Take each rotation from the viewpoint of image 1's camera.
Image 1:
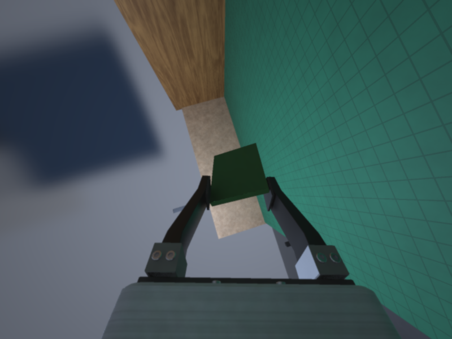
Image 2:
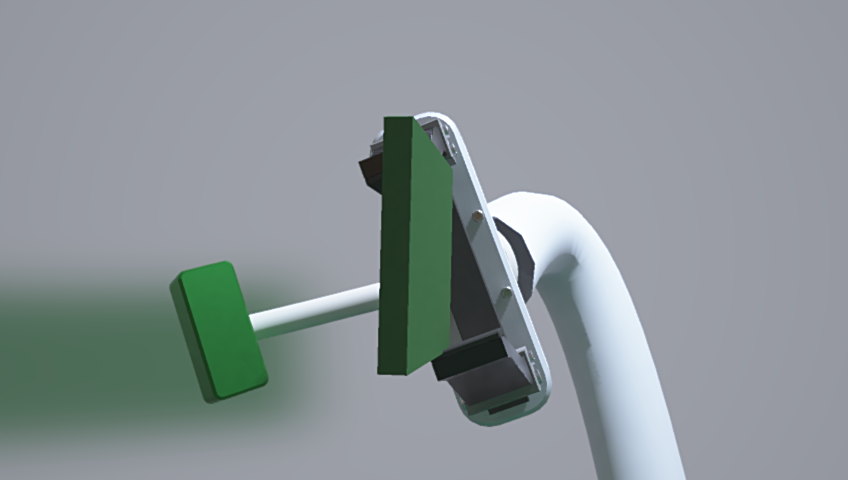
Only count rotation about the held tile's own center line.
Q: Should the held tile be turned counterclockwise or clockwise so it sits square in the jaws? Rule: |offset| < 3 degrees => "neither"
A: Clockwise
